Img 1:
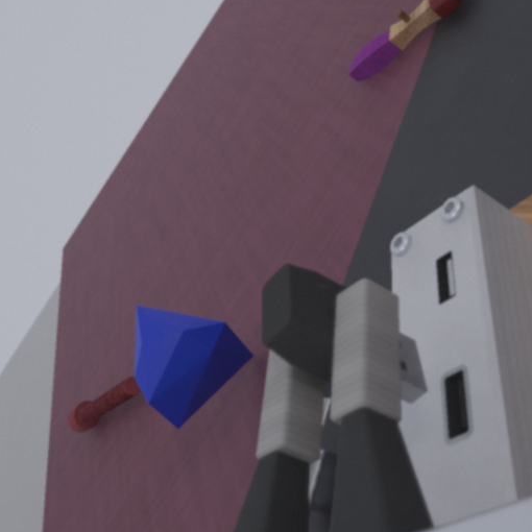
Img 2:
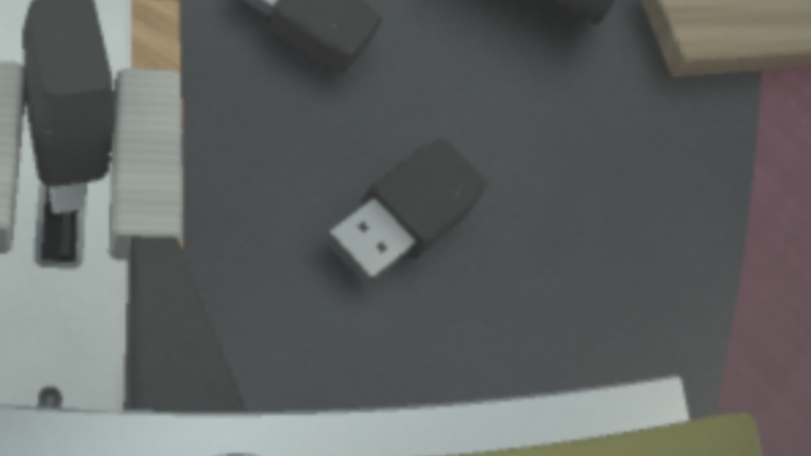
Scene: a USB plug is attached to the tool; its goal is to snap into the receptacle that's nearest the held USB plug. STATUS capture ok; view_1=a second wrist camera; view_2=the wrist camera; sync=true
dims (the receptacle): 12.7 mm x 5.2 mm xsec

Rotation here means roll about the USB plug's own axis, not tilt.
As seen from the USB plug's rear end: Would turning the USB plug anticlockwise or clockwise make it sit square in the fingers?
clockwise
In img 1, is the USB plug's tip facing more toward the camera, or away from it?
away
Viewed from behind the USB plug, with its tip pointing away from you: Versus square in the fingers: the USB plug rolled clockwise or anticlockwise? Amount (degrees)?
anticlockwise, 12°
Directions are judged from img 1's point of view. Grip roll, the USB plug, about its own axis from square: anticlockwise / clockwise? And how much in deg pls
anticlockwise, 12°
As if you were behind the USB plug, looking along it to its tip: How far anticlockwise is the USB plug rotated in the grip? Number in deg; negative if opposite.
12
